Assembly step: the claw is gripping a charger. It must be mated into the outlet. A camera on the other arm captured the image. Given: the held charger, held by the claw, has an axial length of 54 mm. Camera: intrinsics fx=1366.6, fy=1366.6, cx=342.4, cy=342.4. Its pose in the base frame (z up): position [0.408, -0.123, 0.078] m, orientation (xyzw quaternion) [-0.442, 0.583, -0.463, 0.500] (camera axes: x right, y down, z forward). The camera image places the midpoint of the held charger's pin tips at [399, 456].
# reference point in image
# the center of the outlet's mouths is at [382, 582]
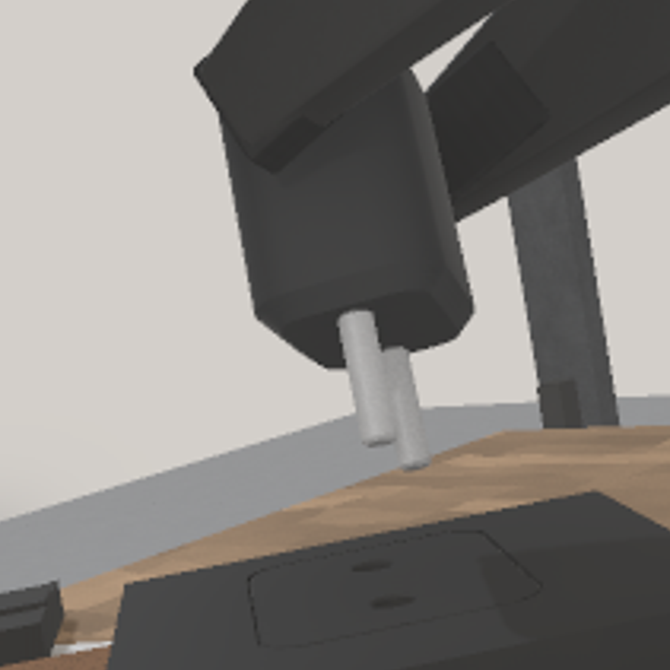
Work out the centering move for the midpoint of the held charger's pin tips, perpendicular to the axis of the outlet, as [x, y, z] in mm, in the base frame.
[-2.2, 5.0, 0.0]
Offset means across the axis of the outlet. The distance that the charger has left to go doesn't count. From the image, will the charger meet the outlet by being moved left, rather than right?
Yes
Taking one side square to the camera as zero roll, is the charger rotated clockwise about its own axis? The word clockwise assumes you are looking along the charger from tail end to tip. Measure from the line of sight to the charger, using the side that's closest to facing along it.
yes
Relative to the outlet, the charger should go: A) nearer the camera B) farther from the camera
A
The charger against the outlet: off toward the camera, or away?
away
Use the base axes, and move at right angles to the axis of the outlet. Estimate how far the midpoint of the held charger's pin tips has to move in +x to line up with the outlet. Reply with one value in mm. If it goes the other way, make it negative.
-2
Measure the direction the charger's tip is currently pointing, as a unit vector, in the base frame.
[-0.36, 0.01, -0.93]
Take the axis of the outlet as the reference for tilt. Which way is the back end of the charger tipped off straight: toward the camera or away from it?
The back end is tipped away from the camera.
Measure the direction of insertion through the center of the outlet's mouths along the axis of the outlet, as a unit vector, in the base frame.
[0.00, 0.00, -1.00]
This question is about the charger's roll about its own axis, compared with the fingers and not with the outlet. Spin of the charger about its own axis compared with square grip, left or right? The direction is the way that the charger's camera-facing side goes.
right
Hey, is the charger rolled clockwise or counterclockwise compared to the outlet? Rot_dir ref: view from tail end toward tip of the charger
clockwise
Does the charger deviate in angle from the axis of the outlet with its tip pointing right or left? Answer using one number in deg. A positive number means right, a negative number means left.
1
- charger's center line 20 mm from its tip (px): [368, 306]
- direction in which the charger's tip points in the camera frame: [0.19, 0.94, -0.29]
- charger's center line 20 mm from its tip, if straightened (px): [371, 298]
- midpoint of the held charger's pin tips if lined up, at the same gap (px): [362, 466]
